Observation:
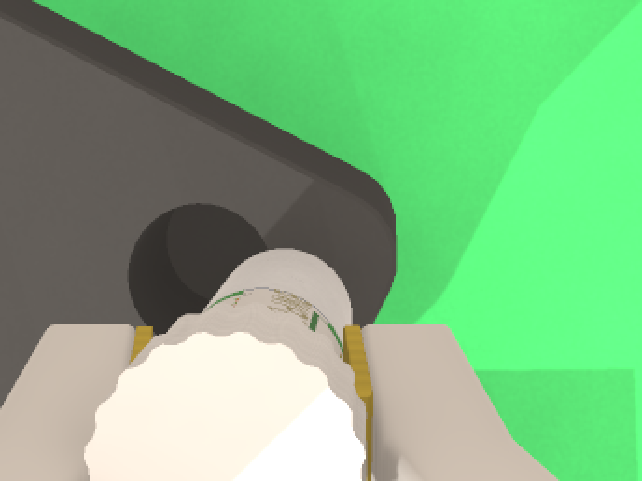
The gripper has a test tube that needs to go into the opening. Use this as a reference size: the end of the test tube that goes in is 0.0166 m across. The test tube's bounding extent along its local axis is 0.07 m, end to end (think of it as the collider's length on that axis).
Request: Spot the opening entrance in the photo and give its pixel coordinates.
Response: (200, 277)
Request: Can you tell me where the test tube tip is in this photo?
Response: (284, 315)
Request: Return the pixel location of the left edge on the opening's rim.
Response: (128, 276)
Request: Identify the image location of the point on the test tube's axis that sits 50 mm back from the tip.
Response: (248, 410)
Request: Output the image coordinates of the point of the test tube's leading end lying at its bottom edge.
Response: (284, 376)
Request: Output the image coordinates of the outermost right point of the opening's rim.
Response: (273, 278)
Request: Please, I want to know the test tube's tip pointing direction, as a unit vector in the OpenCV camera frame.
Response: [0.07, 0.04, 1.00]
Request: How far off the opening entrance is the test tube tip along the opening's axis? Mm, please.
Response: Can't tell exactly from nearly end-on: roughly 0 to 11 mm. A look from the side would help.
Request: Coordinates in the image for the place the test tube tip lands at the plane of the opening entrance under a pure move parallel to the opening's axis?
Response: (286, 311)
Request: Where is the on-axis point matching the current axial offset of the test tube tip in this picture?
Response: (197, 280)
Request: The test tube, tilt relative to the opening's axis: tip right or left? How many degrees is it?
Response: left, 1°
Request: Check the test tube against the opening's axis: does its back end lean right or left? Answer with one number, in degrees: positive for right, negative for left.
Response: 1
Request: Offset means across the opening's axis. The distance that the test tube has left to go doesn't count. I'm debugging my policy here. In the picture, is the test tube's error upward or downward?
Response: Downward
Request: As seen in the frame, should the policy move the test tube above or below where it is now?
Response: Above
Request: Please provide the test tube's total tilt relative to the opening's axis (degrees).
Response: 2°
